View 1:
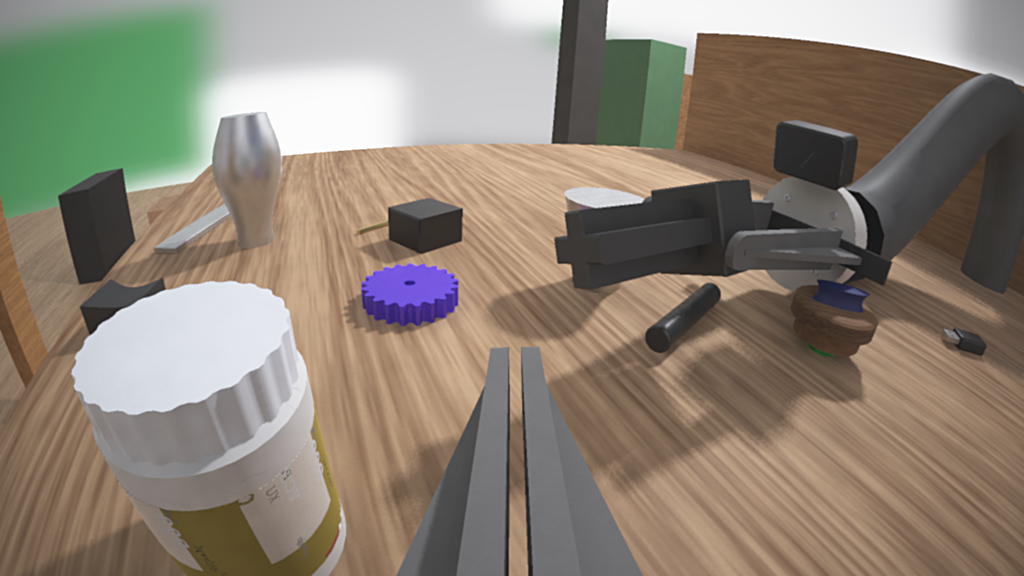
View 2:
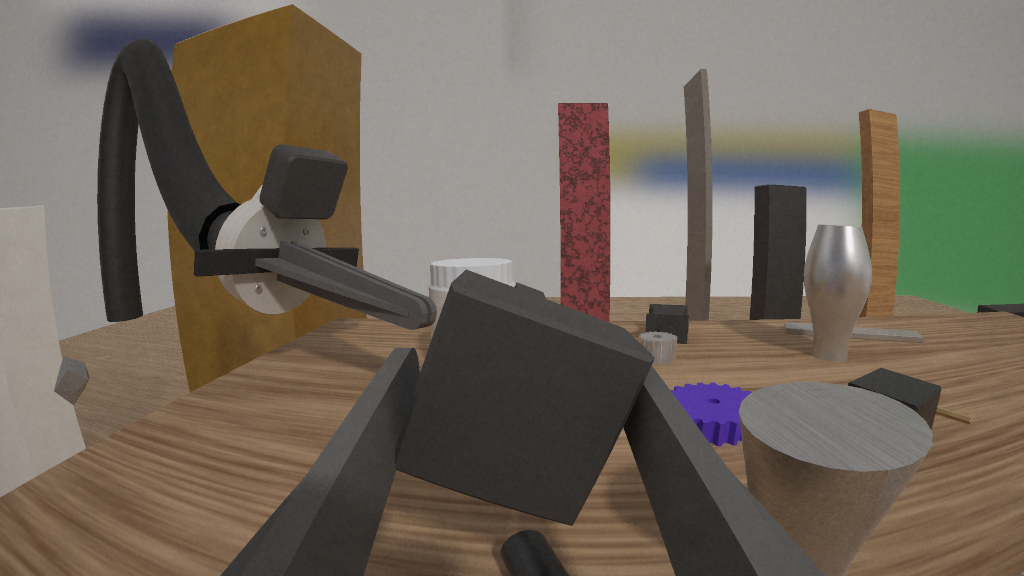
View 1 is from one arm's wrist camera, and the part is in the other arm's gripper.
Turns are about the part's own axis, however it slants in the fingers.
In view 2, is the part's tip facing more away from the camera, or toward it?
away
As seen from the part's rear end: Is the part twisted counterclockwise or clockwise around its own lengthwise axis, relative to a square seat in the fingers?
clockwise
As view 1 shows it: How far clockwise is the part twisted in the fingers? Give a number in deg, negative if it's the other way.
-21
